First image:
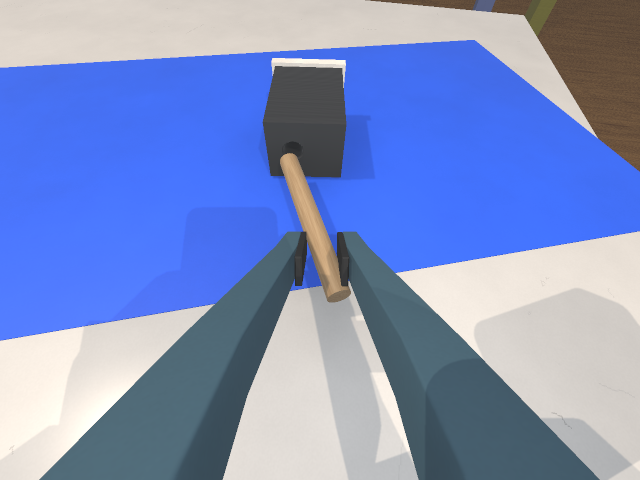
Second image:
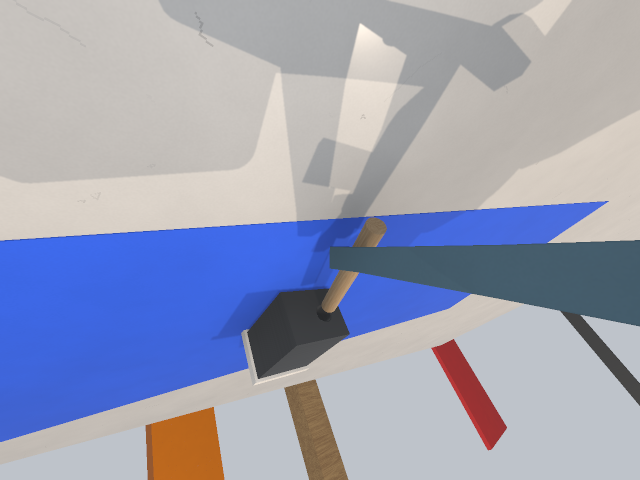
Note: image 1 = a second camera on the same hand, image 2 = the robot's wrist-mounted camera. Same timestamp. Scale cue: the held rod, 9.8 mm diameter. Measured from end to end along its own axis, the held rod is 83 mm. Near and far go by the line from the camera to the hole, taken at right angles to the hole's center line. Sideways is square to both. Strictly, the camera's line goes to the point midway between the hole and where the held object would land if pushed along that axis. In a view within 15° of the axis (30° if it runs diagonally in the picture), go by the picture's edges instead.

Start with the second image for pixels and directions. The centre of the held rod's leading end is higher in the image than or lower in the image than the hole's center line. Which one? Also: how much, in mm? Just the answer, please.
1.7 mm higher
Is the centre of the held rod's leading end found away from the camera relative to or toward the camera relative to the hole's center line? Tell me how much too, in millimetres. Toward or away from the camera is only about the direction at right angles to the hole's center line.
3.3 mm away
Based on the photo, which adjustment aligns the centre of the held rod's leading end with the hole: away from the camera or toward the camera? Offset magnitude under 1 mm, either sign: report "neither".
Toward
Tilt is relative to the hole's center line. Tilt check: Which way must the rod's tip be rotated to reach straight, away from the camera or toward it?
The tip must be rotated 16° toward the camera.
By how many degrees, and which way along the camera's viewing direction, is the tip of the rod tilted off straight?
16° away from the camera
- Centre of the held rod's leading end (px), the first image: (288, 160)
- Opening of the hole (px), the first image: (293, 150)
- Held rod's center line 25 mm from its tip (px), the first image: (300, 192)
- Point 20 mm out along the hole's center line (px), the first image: (290, 175)
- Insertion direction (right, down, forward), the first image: [0.01, -0.81, 0.59]
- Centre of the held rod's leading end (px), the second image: (328, 305)
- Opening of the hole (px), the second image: (324, 313)
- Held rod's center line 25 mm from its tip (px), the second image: (339, 287)
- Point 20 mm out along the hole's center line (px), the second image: (340, 298)
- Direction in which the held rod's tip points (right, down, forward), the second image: [-0.23, 0.60, 0.77]
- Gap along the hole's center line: 4.7 mm
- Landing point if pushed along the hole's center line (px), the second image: (325, 309)
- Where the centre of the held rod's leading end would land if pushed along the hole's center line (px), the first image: (289, 155)
